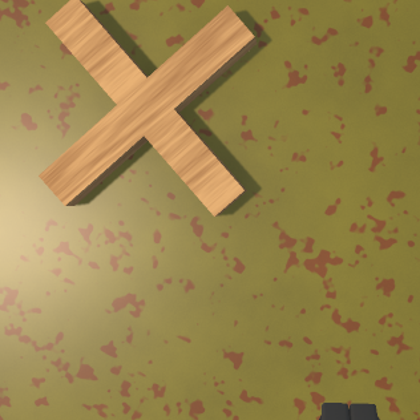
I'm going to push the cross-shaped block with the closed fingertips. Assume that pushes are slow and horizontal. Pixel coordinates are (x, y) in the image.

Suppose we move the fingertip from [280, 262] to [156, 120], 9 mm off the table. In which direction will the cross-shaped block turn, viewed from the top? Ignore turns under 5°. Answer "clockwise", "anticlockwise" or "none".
none
